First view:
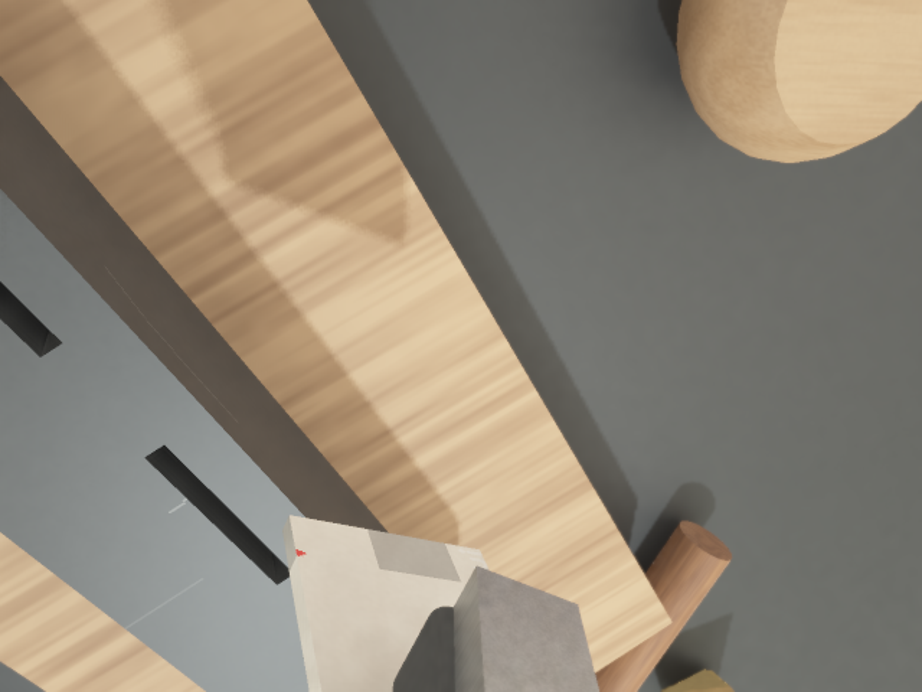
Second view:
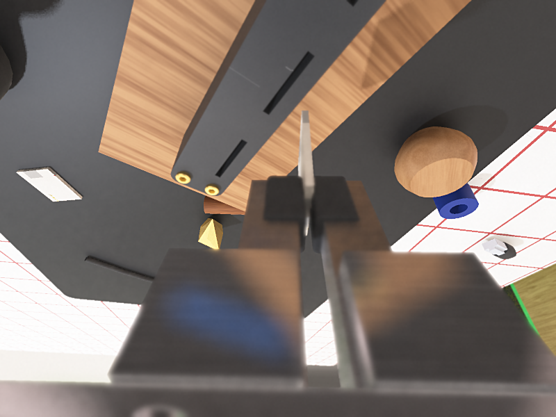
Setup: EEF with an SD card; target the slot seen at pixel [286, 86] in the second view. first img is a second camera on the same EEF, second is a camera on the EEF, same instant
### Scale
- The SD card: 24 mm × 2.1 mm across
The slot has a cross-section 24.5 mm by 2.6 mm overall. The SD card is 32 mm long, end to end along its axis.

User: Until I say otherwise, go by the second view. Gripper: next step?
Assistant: Twist the SD card 36 deg clockwise, as seen from its back end. Shift the SD card 4.9 mm left and 16.6 mm towards the camera. Then guide it straight in.
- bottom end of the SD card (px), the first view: [385, 539]
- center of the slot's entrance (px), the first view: [224, 520]
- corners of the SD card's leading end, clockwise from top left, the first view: [289, 513], [478, 548], [471, 562], [282, 529]
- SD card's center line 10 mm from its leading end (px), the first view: [406, 602]
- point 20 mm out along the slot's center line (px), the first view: [234, 655]
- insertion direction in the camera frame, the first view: [-0.30, -0.44, 0.85]
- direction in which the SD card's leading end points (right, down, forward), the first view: [-0.30, -0.44, 0.85]
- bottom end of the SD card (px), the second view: [302, 140]
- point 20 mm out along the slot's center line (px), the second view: [286, 124]
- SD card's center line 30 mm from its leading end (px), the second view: [306, 207]
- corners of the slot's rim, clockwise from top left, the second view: [308, 50], [314, 56], [268, 115], [262, 111]
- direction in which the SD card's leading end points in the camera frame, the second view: [0.02, -0.80, 0.60]
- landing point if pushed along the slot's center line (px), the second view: [302, 128]
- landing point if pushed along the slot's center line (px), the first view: [374, 504]
